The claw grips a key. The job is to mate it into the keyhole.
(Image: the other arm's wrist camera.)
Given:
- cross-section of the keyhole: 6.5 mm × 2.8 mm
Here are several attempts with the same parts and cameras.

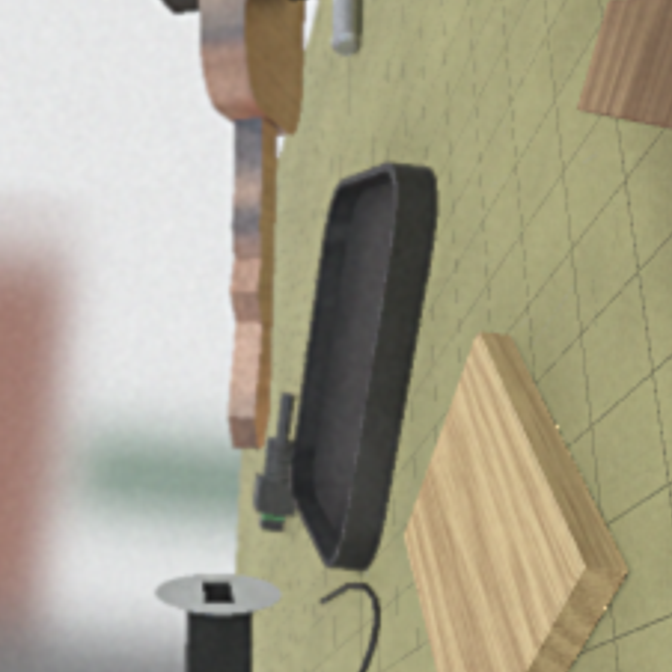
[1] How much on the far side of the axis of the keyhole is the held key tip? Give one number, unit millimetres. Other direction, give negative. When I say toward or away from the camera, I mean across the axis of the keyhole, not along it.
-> -3.5
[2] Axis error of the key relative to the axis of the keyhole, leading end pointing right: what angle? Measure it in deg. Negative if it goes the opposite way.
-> -0.2
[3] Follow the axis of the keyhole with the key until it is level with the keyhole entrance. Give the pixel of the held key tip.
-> [244, 605]

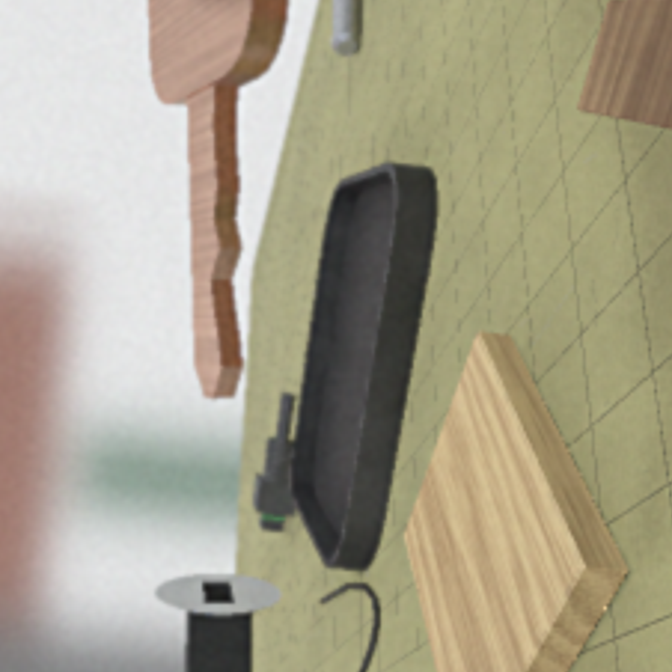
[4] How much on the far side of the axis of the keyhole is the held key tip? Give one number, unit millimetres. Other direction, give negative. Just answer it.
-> 2.2
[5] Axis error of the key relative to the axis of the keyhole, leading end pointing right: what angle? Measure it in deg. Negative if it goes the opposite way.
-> 1.9
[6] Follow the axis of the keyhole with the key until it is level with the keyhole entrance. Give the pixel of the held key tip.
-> [216, 585]

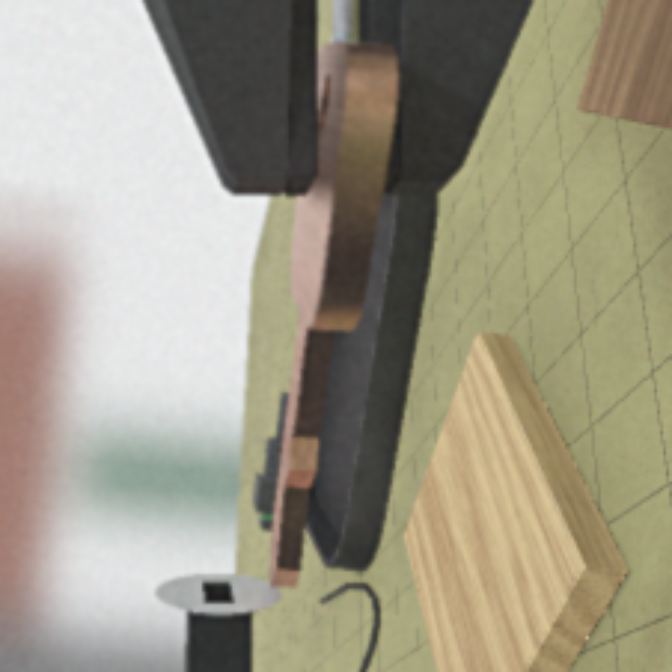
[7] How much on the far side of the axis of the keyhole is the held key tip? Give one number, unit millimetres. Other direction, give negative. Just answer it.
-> 2.5
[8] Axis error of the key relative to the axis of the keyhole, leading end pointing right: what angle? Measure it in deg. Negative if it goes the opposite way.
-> -4.6
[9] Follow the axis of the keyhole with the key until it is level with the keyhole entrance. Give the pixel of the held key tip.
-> [282, 586]
